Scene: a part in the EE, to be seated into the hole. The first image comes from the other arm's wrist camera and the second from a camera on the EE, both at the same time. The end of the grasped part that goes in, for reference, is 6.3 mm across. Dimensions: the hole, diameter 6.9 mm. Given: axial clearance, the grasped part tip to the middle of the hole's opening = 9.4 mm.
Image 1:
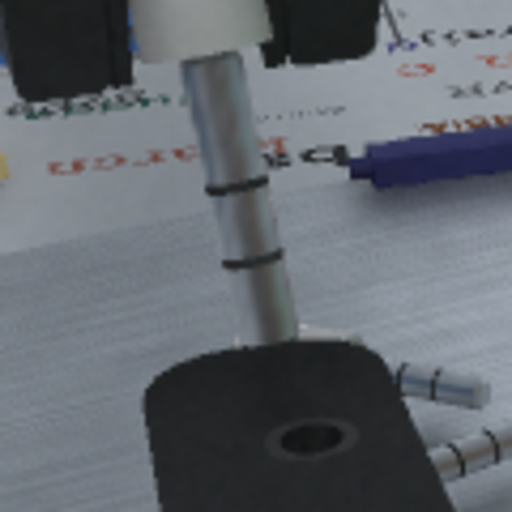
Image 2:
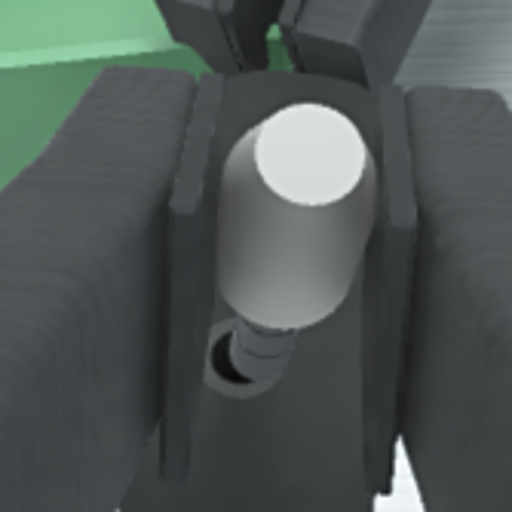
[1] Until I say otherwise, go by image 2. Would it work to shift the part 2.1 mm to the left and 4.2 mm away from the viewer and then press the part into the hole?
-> Not yet. Swing the part's back end 2.8° to the left and 10.7° away from the viewer, pivoting on its tip. Then make that move, and push it straight in.
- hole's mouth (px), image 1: (311, 439)
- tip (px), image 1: (272, 346)
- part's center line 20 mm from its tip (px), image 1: (230, 153)
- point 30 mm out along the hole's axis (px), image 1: (275, 161)
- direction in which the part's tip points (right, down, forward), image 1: [0.17, 0.91, 0.39]
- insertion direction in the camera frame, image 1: [0.07, 0.84, 0.54]
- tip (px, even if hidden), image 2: (259, 353)
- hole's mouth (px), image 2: (240, 357)
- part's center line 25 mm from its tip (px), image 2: (278, 277)
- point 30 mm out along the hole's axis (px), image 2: (248, 216)
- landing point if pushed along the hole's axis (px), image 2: (256, 392)
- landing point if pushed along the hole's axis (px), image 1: (283, 426)
